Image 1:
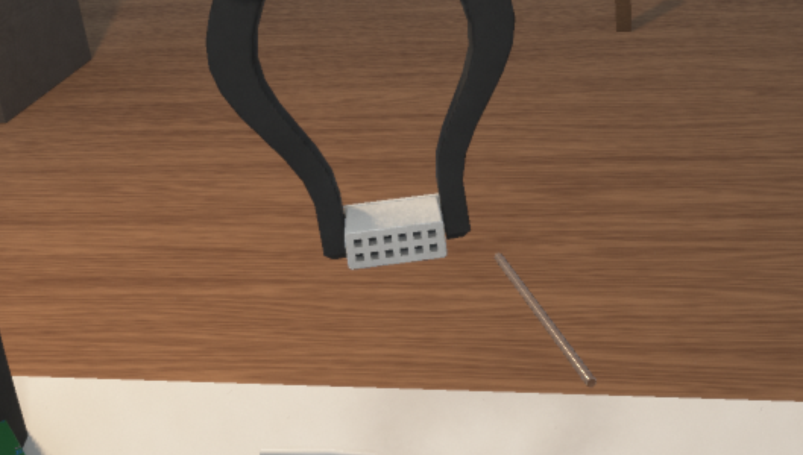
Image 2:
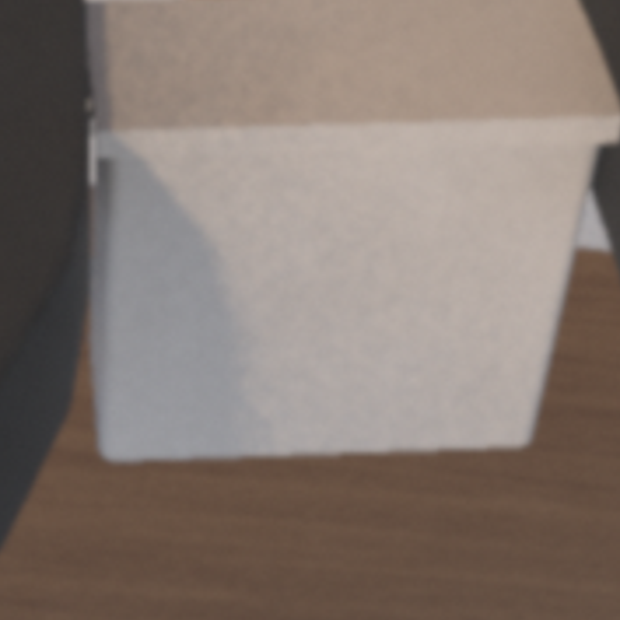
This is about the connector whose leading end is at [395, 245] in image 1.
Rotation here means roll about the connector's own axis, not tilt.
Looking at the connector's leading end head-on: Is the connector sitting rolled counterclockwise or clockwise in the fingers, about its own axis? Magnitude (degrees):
Clockwise, 2 deg
